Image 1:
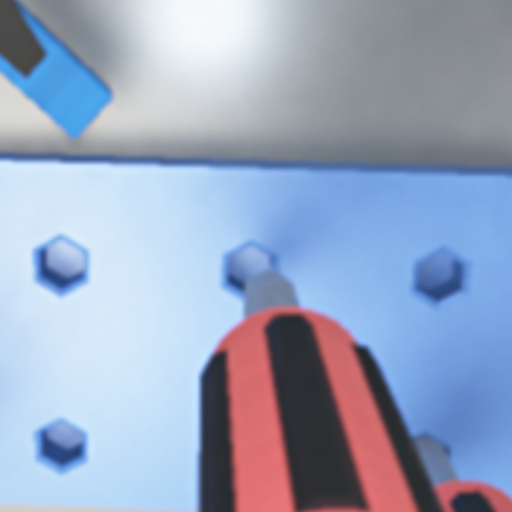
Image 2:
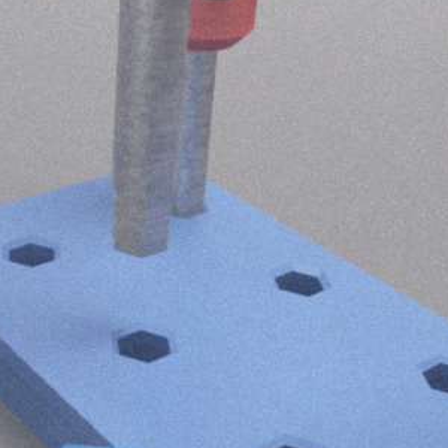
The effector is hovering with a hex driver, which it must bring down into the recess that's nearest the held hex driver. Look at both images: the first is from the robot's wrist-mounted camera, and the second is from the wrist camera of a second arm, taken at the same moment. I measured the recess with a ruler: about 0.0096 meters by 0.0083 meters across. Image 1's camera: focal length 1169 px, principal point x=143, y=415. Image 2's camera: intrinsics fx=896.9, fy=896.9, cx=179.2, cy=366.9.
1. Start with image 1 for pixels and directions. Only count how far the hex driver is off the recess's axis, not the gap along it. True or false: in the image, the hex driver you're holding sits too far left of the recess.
False
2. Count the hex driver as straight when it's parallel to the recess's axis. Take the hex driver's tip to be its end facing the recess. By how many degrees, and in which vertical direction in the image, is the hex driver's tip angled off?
2° up
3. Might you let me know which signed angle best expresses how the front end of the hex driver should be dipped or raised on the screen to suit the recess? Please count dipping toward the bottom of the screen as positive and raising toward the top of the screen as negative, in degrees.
+2°
